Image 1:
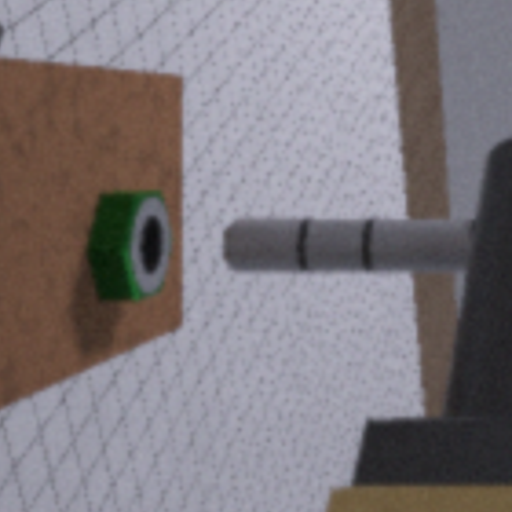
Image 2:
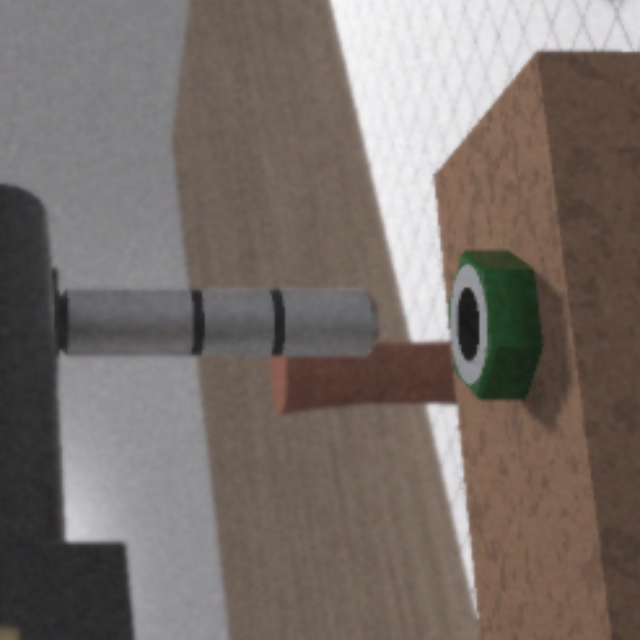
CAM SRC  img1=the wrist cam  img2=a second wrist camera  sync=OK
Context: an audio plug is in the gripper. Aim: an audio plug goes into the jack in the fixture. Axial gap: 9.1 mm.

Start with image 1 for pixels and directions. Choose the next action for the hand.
It's lined up and straight, so push it straight in.
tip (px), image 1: (228, 244)
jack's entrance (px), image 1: (151, 244)
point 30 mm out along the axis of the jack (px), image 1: (404, 244)
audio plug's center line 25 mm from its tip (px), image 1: (439, 245)
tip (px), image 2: (373, 322)
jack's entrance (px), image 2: (468, 324)
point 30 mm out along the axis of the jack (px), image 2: (152, 324)
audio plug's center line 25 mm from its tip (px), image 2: (109, 322)
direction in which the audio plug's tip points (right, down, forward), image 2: [1.00, 0.00, 0.02]
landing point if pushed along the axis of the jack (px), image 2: (468, 322)
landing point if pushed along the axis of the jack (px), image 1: (151, 244)
